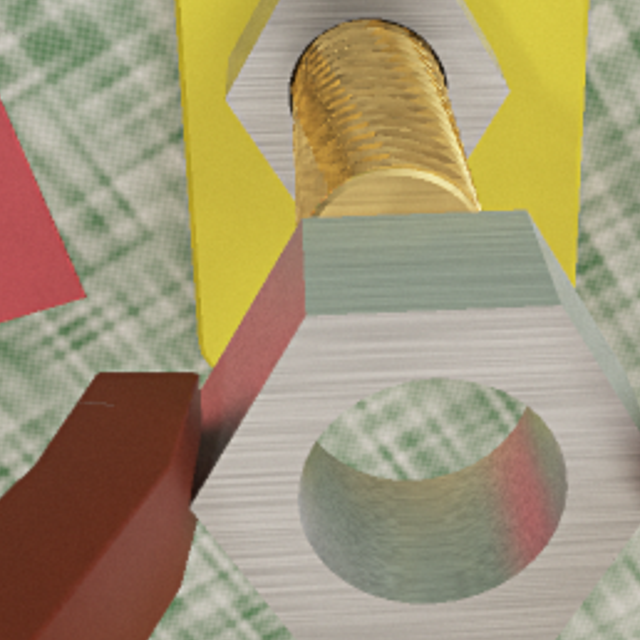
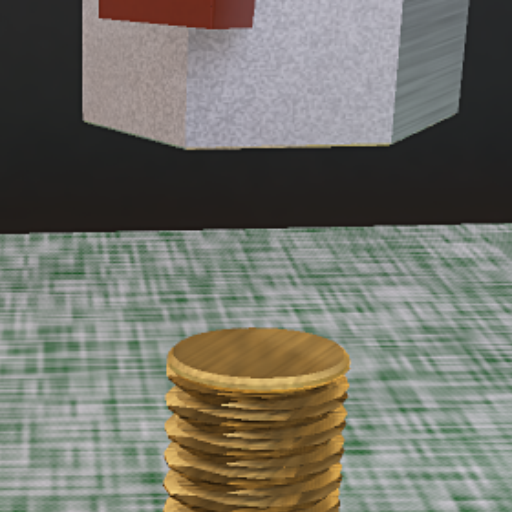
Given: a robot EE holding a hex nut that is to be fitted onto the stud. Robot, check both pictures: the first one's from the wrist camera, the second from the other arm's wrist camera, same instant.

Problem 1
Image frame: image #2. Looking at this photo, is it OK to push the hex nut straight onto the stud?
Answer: Yes. It's lined up and straight, so guide it straight on.
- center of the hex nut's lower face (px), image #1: (414, 380)
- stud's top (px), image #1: (395, 258)
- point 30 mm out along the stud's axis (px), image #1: (416, 387)
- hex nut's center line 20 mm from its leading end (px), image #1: (433, 492)
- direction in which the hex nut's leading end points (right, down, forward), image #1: [-0.09, -0.42, 0.90]
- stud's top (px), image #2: (258, 351)
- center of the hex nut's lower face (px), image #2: (269, 118)
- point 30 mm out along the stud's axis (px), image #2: (270, 105)
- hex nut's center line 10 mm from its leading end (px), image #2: (273, 29)
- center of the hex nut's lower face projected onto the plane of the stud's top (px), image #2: (257, 351)
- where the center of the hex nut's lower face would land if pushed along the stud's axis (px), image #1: (395, 258)
